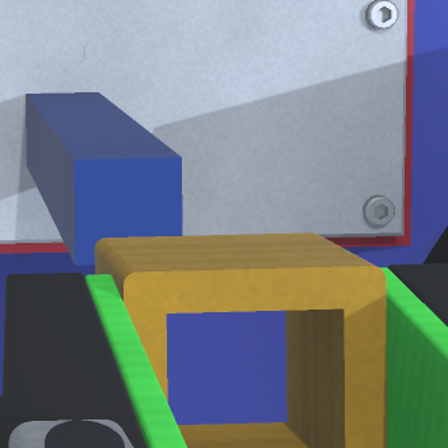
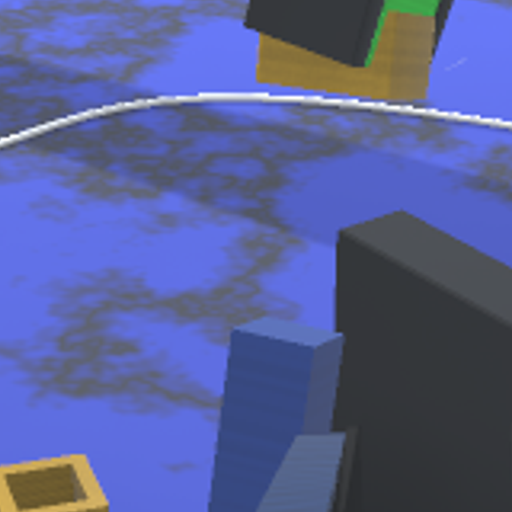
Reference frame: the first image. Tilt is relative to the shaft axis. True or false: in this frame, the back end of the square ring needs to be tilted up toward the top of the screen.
False
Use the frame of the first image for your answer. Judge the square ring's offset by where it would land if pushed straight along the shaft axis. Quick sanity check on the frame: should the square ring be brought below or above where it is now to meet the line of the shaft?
Above
